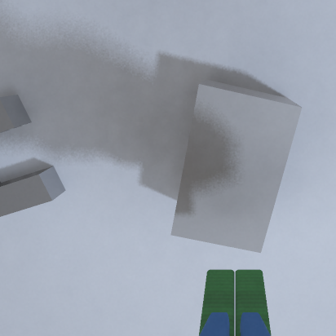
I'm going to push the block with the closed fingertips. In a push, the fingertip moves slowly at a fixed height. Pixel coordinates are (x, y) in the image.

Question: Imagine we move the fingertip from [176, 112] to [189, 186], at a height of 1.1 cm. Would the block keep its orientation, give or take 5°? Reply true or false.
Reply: false
